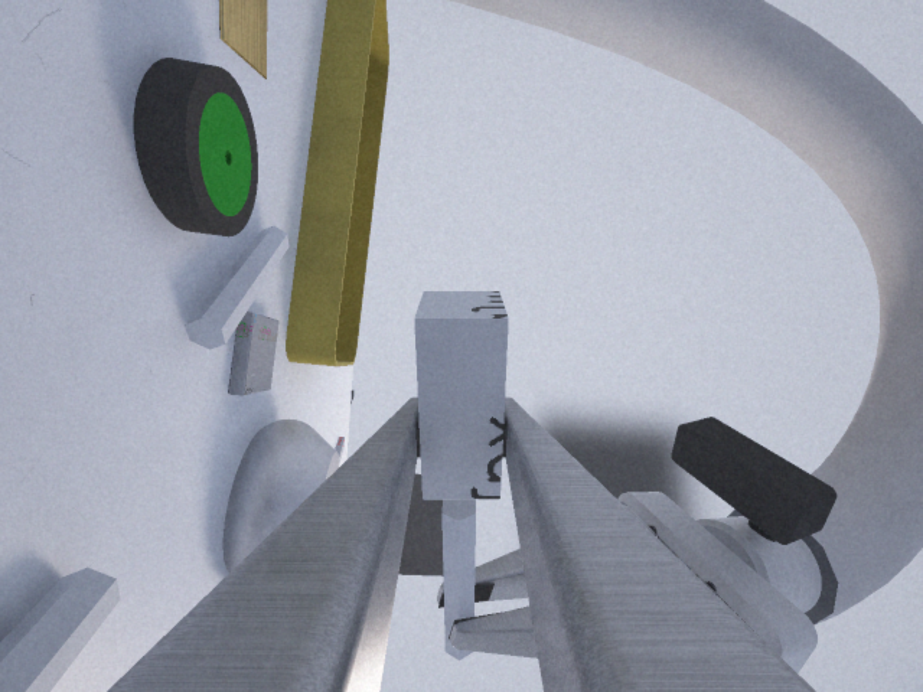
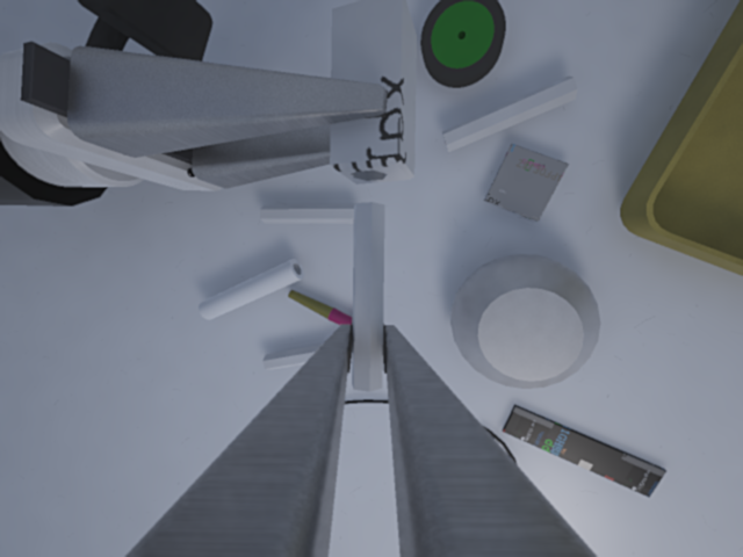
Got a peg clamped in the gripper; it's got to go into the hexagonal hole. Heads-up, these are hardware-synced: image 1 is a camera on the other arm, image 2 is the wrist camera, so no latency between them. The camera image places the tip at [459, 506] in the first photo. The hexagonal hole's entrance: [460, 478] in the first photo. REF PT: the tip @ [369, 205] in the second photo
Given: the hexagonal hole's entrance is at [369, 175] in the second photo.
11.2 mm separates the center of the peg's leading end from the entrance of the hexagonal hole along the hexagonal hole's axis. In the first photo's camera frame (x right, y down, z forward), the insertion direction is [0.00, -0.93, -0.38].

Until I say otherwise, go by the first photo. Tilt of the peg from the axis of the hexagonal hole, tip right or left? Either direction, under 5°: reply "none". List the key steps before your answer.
Tip at [459, 506]
50 mm back along its center line: [459, 610]
If it were straight, that would be at [459, 610]
The difference has a component of 0.1 px left
At about 2.68 px/mm, that's 0.1 / 2.68 = 0.0 mm
Its tail end leans asin(0.0 / 50) = 0° that way
Final answer: none

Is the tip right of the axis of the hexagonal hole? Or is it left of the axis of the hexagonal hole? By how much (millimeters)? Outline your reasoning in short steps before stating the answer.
Tip at [459, 506], hexagonal hole at [460, 478]
Gap along the axis ≈ 11.2 mm
Pushed straight in, it lands at [459, 478]
Its miss has a component of 1.6 px left
Scale that way ≈ 3.16 px/mm
Offset = 1.6 / 3.16 = 0.5 mm
Final answer: 0.5 mm left

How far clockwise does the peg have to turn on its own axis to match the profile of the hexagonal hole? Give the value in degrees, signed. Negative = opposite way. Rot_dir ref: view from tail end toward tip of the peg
0
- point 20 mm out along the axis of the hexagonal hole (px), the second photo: [369, 228]
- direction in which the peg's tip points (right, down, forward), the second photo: [0.01, -1.00, -0.01]
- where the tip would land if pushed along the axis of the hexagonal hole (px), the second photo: [369, 176]

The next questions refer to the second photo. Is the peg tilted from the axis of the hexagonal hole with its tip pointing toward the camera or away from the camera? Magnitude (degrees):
0°
